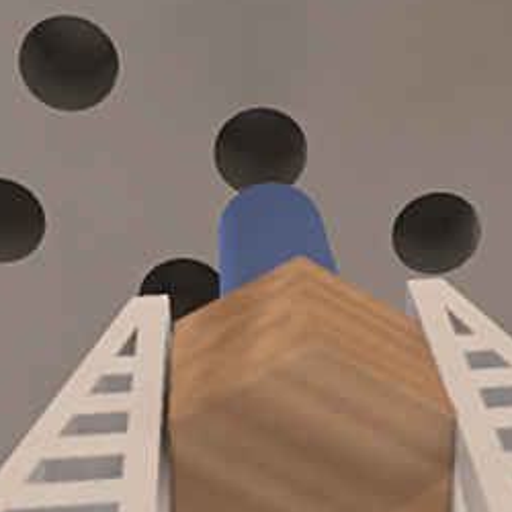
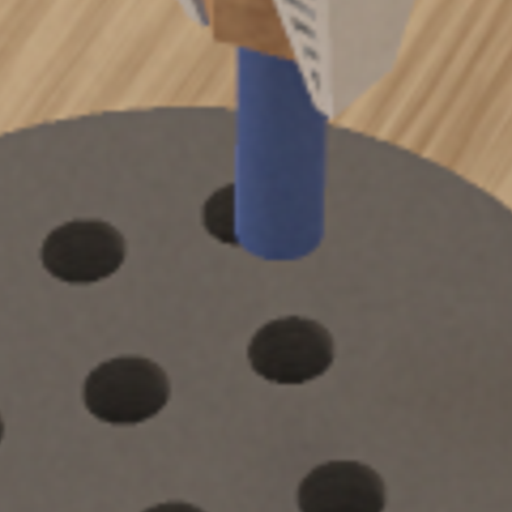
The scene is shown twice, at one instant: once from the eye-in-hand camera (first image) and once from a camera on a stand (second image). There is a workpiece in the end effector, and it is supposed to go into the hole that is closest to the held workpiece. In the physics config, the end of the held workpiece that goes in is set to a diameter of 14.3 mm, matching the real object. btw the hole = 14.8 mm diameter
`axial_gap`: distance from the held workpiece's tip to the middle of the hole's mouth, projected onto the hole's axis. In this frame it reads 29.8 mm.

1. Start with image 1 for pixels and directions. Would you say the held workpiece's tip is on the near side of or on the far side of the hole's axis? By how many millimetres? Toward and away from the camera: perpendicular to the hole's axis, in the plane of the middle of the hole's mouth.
0.0 mm

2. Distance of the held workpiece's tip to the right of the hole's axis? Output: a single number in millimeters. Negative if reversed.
0.0

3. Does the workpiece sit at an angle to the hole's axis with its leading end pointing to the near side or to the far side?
far side

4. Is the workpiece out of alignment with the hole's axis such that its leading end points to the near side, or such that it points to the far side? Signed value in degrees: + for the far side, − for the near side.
6
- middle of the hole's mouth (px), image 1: (260, 152)
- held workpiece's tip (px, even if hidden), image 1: (270, 232)
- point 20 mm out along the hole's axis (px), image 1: (267, 203)
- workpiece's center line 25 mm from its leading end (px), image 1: (281, 298)
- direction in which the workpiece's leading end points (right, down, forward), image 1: [-0.08, -0.37, 0.93]
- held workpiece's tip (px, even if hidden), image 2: (279, 232)
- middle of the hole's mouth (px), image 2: (291, 350)
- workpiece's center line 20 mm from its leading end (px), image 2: (281, 142)
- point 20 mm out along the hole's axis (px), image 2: (283, 272)
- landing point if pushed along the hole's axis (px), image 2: (291, 350)
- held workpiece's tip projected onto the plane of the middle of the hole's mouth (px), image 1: (260, 153)

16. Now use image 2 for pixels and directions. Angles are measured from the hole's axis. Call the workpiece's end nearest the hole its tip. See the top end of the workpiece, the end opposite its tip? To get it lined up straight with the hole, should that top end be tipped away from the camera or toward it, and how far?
Toward the camera, 4 degrees.

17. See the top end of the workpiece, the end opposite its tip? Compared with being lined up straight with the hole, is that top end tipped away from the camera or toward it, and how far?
Away from the camera, 4 degrees.

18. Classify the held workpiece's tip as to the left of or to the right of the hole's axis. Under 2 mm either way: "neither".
neither
